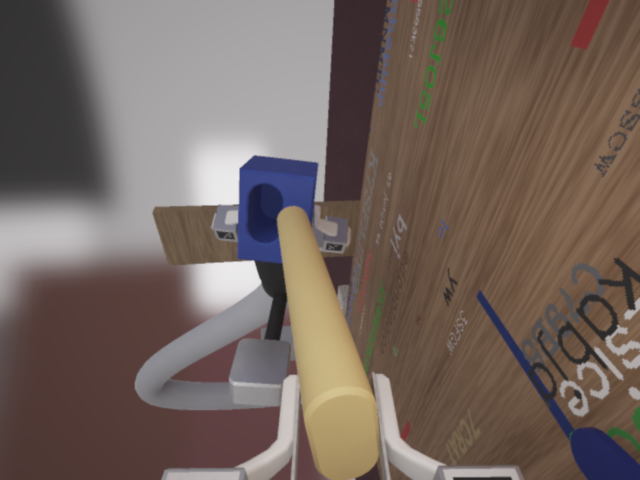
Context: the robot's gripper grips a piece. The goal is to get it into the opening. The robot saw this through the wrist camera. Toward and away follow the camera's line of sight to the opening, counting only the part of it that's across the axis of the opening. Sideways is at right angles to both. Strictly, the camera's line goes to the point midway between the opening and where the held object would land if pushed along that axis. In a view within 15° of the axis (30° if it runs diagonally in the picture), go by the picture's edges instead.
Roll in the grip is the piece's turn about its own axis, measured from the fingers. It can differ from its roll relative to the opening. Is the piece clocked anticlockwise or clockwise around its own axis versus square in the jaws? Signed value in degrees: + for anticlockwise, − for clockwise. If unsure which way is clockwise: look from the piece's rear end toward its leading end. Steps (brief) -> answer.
Across its leading end, its midline runs from (282, 235) to (307, 230)
Square in the fingers, that would run from (282, 234) to (308, 232)
So it's rolled about 7° anticlockwise
Answer: 7
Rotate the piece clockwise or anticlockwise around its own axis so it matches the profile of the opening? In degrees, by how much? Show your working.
Across its leading end, its midline runs from (282, 235) to (307, 230)
Matched to the opening, that would run from (282, 232) to (308, 233)
So it's rolled about 15° anticlockwise
Answer: 15° clockwise
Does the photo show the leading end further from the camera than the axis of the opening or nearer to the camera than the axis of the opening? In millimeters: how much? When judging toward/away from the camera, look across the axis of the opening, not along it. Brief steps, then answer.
Leading end at (295, 233), opening at (264, 215)
Gap along the axis ≈ 4.6 mm
Pushed straight in, it lands at (295, 230)
Its miss has a component of 4.0 px further from the camera
Scale that way ≈ 1.58 px/mm
Offset = 4.0 / 1.58 = 2.5 mm
Answer: 2.5 mm further
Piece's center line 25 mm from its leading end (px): (299, 252)
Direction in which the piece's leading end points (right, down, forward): [-0.17, -0.41, 0.89]
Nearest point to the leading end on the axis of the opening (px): (263, 218)
